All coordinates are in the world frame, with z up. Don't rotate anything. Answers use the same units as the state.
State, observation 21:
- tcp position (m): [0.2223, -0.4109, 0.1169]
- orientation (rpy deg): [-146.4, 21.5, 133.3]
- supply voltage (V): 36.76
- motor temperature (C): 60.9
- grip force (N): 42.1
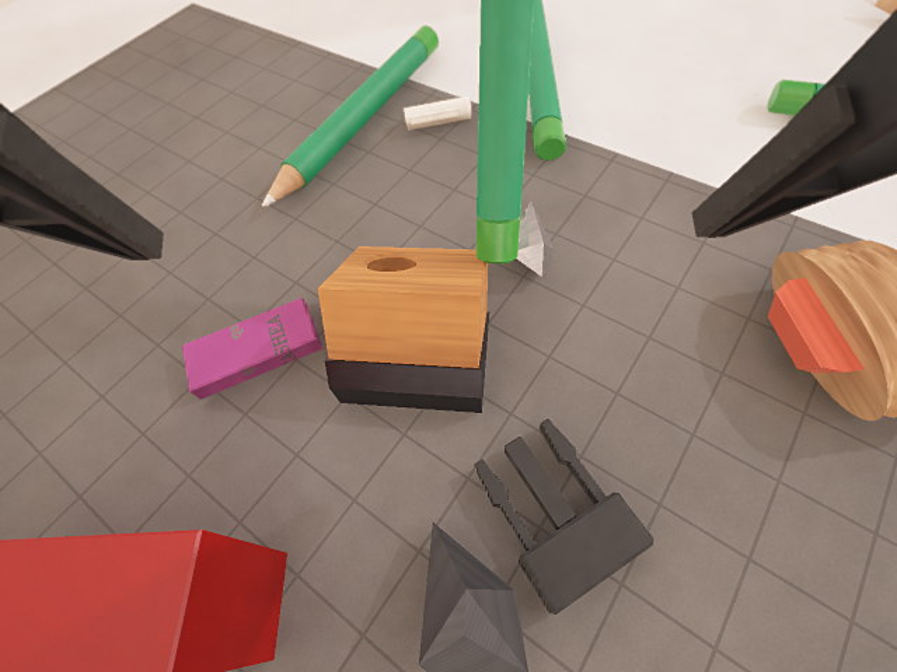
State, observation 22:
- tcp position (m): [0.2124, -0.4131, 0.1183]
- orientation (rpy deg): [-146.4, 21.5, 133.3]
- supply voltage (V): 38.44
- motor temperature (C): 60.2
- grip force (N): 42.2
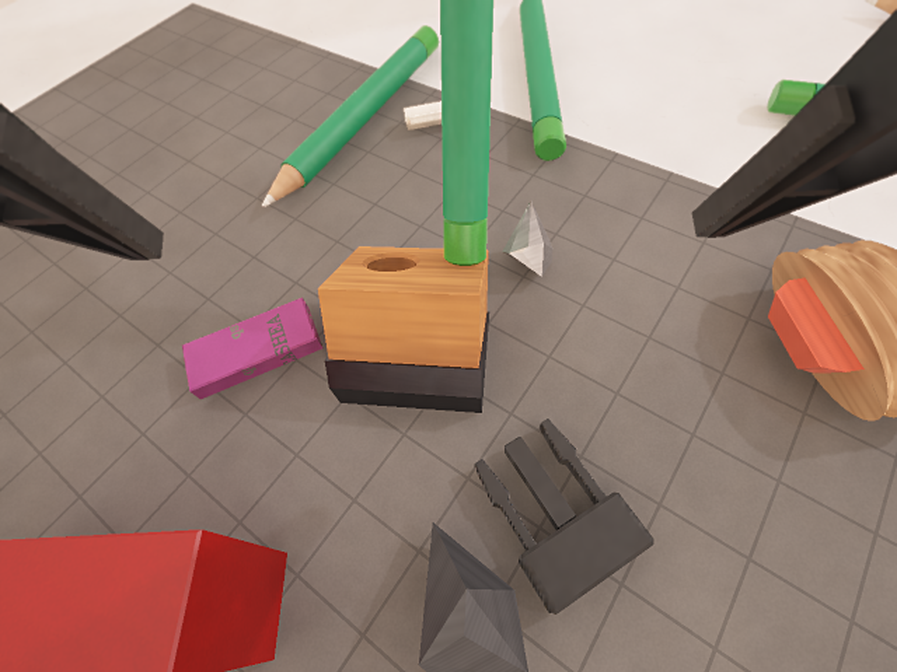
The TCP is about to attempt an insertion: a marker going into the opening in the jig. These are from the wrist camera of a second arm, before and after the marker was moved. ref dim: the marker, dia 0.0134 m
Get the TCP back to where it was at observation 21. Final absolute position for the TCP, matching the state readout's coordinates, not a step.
[0.2223, -0.4109, 0.1169]
